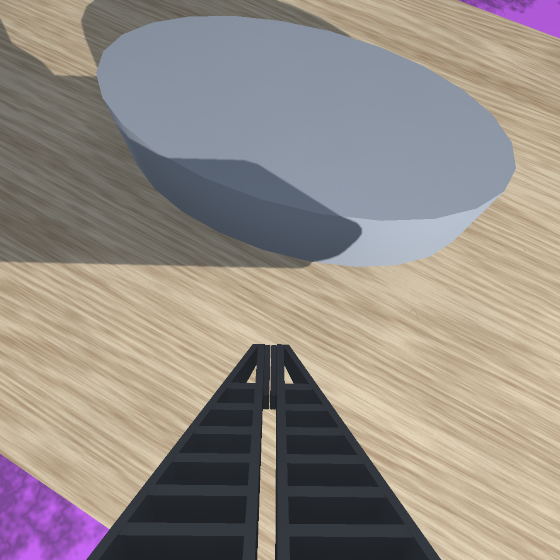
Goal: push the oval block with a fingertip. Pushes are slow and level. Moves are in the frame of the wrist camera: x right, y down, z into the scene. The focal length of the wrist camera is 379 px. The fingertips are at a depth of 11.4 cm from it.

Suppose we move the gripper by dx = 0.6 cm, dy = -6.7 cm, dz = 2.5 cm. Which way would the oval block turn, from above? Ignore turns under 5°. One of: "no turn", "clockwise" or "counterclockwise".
no turn

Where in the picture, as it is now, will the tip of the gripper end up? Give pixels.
[287, 155]
